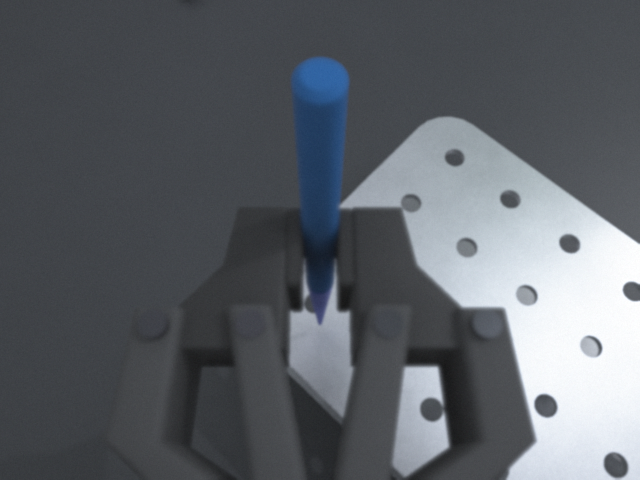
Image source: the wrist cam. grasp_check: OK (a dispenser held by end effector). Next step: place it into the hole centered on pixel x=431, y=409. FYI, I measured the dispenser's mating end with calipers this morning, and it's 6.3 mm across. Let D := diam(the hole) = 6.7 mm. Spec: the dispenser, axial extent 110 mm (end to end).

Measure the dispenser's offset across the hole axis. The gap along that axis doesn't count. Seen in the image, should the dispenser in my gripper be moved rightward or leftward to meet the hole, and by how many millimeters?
Rightward, 31.6 mm
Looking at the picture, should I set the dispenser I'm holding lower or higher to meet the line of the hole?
lower
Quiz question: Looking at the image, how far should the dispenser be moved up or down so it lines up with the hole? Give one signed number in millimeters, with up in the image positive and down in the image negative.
-23.9 mm
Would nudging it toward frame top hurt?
Yes
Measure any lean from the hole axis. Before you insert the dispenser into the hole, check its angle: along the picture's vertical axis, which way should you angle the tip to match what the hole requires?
Up
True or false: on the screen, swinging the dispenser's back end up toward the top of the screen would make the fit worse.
True
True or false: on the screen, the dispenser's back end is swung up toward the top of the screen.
True
